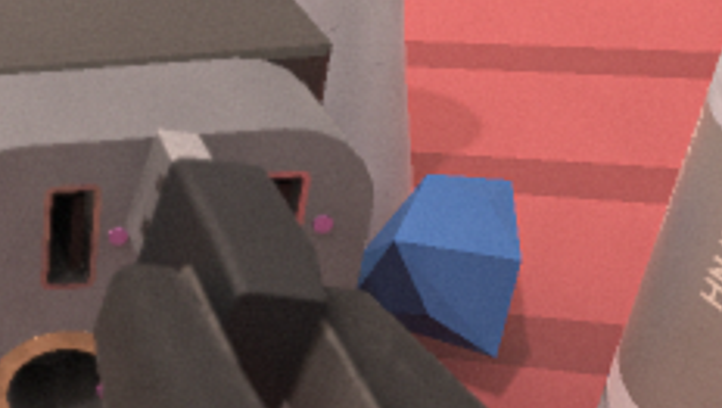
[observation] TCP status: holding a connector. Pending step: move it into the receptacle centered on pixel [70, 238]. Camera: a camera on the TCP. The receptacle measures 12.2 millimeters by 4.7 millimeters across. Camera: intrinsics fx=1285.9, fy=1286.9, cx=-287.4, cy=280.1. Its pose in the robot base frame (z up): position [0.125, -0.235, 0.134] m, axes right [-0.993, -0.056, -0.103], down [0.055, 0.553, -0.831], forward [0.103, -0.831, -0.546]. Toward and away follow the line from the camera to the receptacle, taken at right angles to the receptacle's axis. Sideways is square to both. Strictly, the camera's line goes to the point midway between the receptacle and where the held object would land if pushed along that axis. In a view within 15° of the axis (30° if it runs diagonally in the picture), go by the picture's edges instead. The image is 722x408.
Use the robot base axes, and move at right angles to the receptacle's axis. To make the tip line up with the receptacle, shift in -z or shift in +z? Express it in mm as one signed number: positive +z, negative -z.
-7
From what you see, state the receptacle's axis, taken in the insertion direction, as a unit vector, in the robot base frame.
[0.01, -1.00, 0.00]
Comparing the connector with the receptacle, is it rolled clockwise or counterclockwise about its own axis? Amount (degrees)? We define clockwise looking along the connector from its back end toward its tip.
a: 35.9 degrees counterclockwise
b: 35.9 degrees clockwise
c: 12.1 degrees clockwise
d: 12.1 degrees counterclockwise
c
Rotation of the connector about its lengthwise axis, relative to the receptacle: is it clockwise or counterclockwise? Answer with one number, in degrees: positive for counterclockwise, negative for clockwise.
-12.1
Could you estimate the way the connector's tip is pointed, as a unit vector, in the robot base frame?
[0.01, -1.00, 0.00]
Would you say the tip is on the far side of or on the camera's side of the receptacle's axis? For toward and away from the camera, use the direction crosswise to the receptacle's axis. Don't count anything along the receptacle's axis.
camera's side
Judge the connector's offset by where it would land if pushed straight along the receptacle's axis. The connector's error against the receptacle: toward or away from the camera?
Toward
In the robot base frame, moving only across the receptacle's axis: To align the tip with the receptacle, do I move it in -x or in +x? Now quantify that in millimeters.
9 mm +x
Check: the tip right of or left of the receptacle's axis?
right
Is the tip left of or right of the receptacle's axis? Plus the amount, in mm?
11 mm right
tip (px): [160, 180]
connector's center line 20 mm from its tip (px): [211, 284]
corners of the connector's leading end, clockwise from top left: [156, 128], [199, 133], [164, 230], [123, 226]
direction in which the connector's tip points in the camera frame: [0.05, -0.55, 0.83]
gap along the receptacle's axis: 1 mm
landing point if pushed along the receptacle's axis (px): [158, 175]
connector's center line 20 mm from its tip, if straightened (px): [211, 284]
